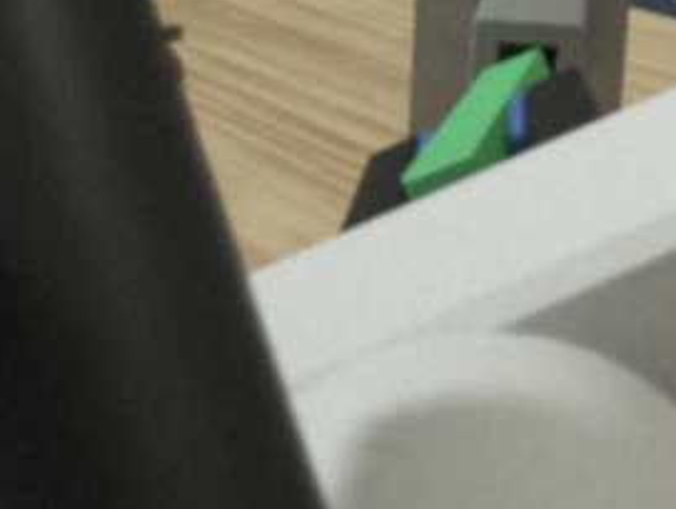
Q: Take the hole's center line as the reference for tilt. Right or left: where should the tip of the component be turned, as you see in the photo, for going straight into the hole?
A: left
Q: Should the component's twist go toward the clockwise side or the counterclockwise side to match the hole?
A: clockwise
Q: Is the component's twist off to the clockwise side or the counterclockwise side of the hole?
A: counterclockwise
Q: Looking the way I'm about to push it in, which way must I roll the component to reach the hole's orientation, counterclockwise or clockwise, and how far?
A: Clockwise, 27°.
